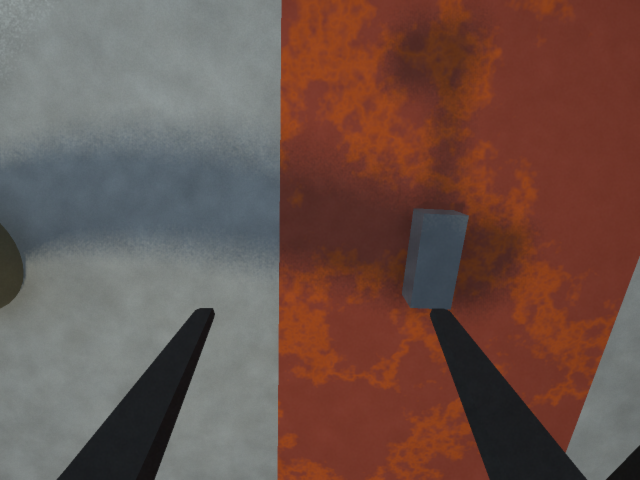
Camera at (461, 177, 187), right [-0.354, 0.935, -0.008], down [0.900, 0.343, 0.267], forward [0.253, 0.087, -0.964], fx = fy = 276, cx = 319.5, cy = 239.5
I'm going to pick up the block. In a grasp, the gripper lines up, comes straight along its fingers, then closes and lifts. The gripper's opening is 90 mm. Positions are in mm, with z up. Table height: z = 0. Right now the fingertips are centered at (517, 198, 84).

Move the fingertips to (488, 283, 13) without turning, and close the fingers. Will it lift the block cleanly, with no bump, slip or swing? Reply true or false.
true

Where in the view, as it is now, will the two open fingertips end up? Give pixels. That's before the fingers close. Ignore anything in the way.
(388, 260) and (525, 260)
